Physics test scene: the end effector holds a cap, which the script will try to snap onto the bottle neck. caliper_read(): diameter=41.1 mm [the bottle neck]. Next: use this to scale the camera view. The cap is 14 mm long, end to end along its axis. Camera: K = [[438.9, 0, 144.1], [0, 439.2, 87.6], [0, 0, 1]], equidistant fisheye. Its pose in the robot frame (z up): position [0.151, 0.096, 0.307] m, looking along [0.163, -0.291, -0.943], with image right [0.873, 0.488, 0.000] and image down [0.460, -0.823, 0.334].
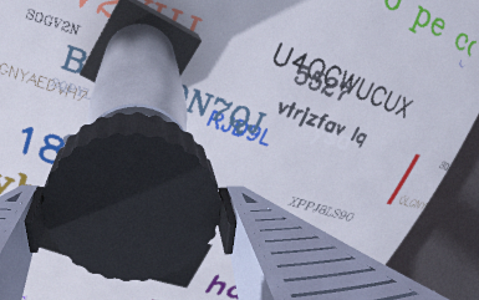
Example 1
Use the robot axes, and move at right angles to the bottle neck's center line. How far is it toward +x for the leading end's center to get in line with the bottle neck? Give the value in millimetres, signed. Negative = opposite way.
5.6
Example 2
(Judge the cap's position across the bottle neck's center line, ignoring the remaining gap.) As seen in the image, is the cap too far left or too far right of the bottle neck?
Too far left
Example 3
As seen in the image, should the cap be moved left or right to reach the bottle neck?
Right
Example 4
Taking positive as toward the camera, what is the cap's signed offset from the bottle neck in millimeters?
+10.9 mm
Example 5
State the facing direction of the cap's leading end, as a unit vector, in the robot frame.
[0.01, -0.03, -1.00]
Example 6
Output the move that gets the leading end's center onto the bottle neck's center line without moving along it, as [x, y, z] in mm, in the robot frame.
[5.6, -9.3, 0.0]
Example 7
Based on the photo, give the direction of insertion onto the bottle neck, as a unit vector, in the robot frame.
[0.00, 0.00, -1.00]
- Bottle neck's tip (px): (136, 154)
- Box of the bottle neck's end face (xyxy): [84, 107, 187, 197]
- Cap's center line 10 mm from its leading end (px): (131, 208)
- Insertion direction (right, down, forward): [0.00, -0.33, 0.94]
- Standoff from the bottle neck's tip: 41.4 mm
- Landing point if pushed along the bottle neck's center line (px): (134, 128)
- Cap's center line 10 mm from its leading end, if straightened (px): (131, 208)
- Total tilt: 1.7°
